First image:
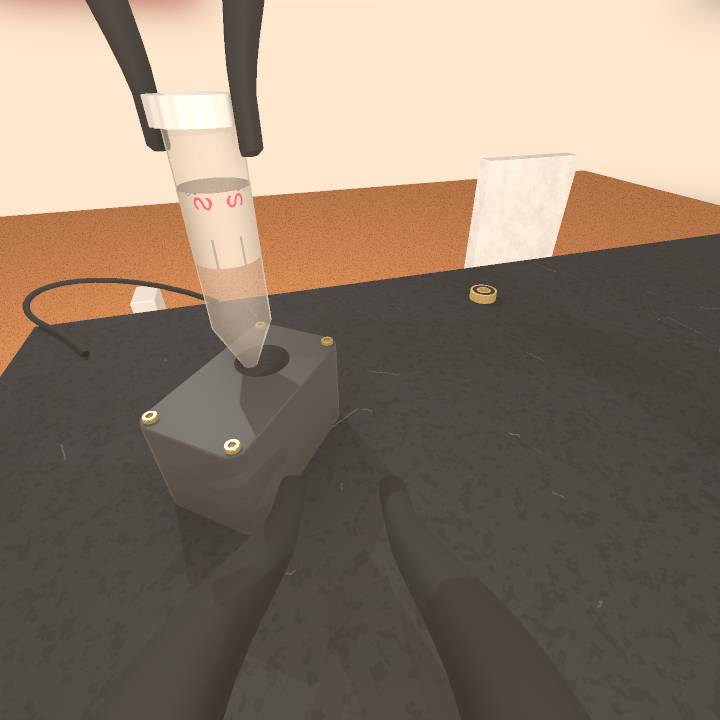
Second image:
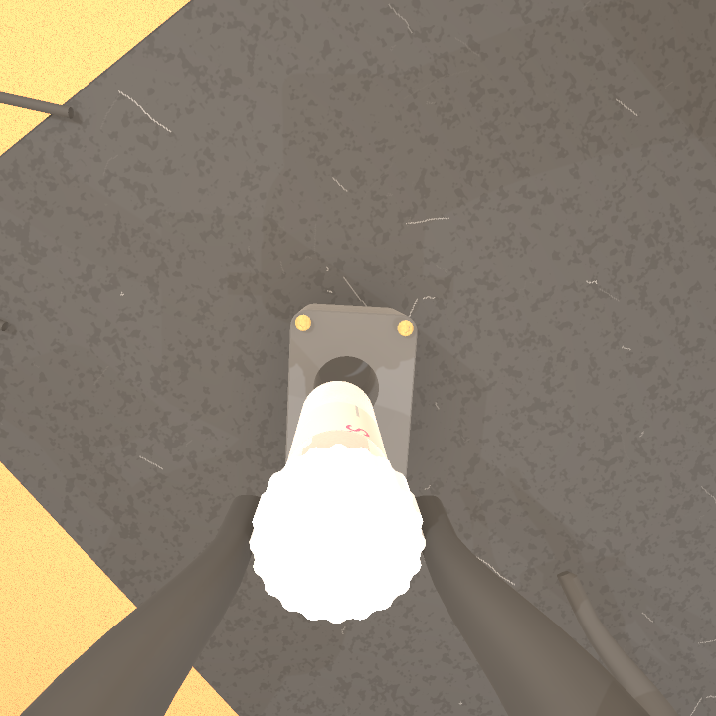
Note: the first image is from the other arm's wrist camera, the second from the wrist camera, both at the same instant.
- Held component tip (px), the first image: (250, 363)
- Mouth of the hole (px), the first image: (262, 359)
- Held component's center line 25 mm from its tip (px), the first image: (241, 320)
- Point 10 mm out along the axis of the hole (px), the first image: (259, 343)
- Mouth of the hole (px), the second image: (346, 388)
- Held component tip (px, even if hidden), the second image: (337, 400)
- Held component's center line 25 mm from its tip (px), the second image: (337, 416)
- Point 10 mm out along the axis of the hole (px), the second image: (346, 393)
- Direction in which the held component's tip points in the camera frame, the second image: [-0.04, -0.16, 0.99]
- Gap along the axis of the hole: 0.1 mm
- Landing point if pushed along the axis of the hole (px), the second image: (337, 400)
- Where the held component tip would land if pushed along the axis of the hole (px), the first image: (250, 364)
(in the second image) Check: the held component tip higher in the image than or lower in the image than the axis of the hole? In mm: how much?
5.1 mm lower
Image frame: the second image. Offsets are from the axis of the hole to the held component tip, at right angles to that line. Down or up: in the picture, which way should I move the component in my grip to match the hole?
up
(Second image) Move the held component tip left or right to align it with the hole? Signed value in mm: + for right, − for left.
+3.7
